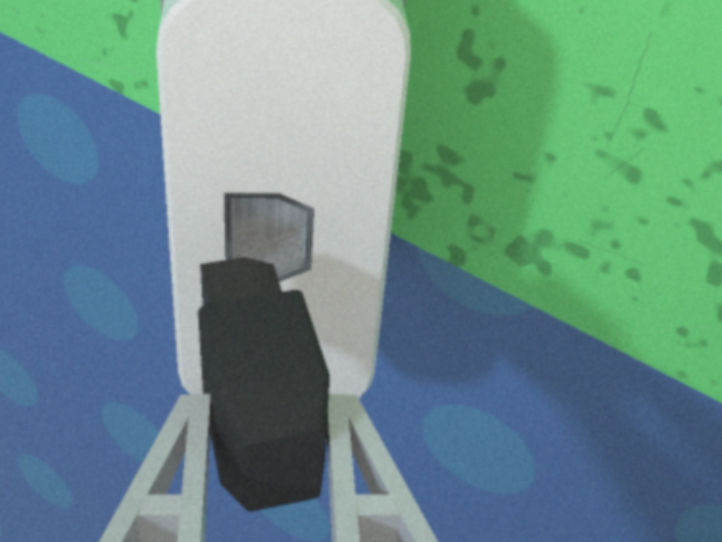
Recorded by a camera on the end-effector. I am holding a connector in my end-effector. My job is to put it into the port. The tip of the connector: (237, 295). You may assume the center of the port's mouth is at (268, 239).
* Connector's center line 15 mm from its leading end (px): (259, 377)
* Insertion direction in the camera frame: [0.00, -0.59, 0.81]
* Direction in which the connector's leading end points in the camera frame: [-0.21, -0.58, 0.79]
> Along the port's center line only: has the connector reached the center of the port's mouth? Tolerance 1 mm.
No
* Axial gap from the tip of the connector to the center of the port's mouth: 9.7 mm
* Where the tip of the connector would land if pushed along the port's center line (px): (239, 249)
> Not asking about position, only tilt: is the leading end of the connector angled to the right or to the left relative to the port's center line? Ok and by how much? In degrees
12 degrees left
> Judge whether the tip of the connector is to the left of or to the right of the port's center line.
Left
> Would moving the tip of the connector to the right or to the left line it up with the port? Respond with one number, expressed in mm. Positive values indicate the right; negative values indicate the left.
4.5
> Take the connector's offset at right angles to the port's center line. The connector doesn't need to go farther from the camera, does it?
No, it doesn't.
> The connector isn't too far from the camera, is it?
Yes, it is.
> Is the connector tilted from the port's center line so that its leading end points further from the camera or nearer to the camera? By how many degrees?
0 degrees
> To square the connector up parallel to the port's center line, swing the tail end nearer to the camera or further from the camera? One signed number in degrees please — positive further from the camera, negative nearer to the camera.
0
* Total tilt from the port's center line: 12 degrees
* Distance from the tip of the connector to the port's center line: 5.0 mm
